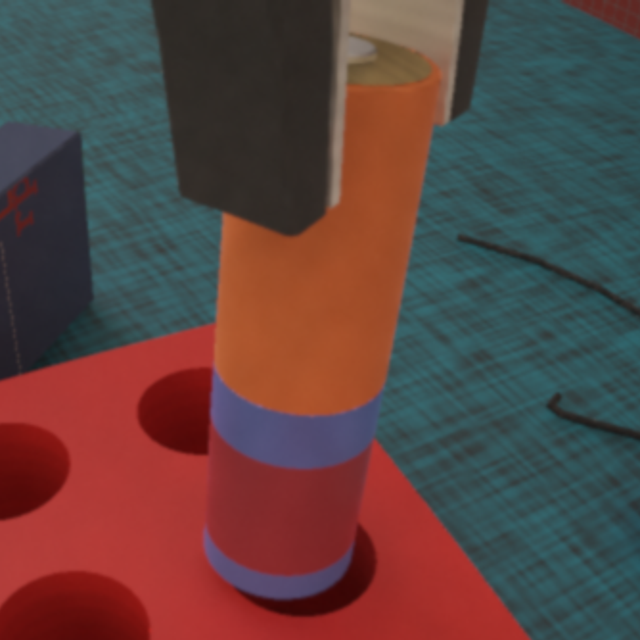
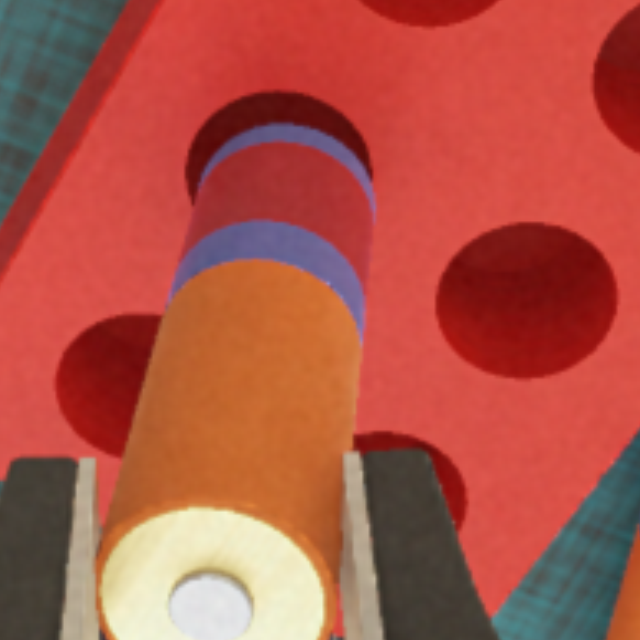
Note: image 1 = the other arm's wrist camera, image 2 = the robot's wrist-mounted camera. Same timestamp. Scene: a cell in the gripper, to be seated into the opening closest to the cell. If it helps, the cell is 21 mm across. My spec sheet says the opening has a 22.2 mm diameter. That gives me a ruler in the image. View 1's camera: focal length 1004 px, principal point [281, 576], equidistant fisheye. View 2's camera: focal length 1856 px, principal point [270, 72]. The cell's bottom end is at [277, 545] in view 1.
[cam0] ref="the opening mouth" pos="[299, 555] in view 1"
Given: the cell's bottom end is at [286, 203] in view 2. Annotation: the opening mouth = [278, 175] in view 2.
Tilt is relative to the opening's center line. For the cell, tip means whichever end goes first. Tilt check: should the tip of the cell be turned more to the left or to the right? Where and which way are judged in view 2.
left
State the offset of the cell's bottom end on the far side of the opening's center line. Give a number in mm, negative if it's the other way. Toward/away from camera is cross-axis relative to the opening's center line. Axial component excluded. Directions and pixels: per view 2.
3.1
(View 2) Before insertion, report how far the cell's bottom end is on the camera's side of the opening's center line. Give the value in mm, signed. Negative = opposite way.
-3.1
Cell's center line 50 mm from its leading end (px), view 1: [317, 225]
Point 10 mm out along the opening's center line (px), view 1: [304, 506]
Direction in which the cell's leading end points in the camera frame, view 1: [-0.09, 0.69, 0.72]
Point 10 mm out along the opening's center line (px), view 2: [276, 217]
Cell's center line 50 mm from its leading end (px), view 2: [238, 457]
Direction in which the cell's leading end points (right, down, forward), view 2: [0.10, -0.41, 0.91]
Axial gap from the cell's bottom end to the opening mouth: 0.8 mm
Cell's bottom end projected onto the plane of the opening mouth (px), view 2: [286, 199]
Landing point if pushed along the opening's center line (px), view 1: [277, 549]
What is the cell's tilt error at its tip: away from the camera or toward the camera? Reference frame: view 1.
The tip is off by 3.6° toward the camera.
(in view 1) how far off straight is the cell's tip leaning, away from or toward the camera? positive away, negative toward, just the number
-3.6°
